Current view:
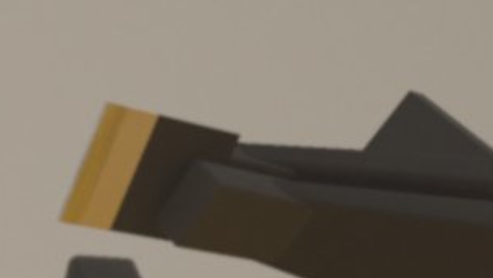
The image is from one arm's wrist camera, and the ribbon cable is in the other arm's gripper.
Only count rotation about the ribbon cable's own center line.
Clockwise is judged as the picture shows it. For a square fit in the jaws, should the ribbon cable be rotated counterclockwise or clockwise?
Clockwise
